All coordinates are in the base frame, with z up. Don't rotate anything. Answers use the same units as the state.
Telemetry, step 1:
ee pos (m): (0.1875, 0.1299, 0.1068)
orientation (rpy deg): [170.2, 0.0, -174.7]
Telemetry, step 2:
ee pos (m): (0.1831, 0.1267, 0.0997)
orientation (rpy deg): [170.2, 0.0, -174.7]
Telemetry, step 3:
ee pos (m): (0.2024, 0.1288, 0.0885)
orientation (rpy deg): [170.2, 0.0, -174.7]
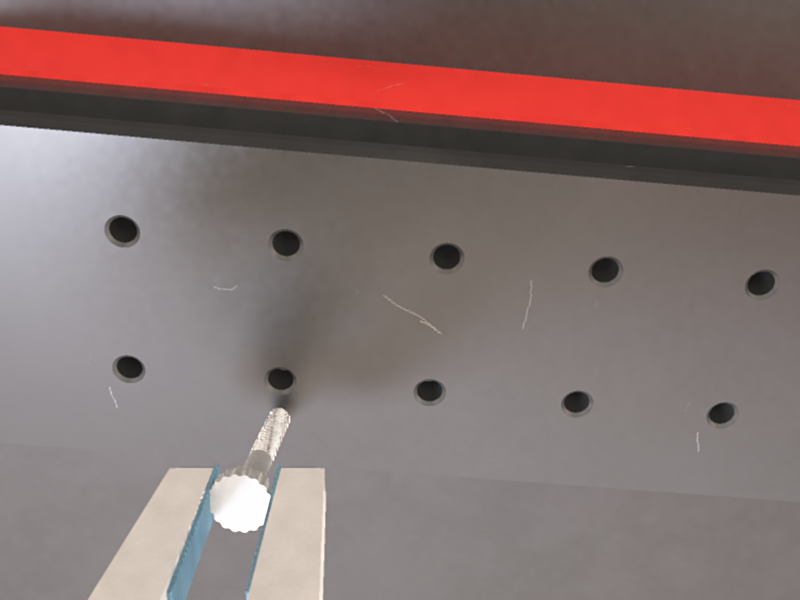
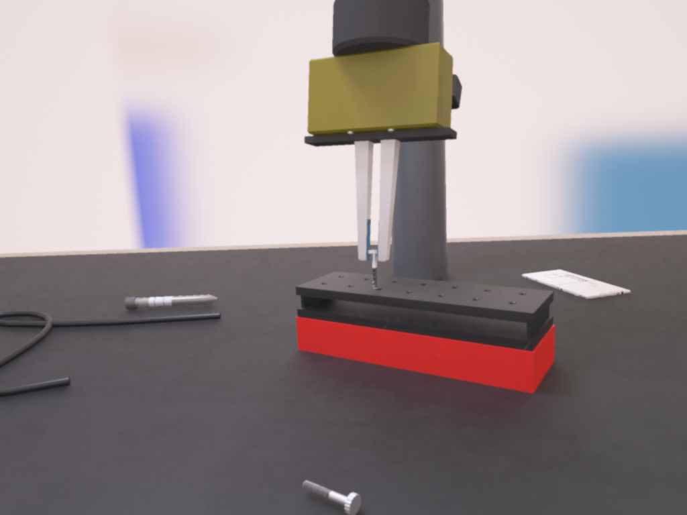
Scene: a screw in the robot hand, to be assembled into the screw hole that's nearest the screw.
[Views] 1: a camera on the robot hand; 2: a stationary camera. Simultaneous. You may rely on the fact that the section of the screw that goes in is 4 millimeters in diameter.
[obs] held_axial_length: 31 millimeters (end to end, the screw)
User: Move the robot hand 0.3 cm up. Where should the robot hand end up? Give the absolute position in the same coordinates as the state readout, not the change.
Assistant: (0.2024, 0.1288, 0.0915)
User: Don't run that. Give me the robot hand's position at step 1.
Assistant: (0.1875, 0.1299, 0.1068)
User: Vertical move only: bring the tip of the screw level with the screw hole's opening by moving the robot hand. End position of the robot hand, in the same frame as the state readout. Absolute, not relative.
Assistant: (0.2024, 0.1288, 0.0863)
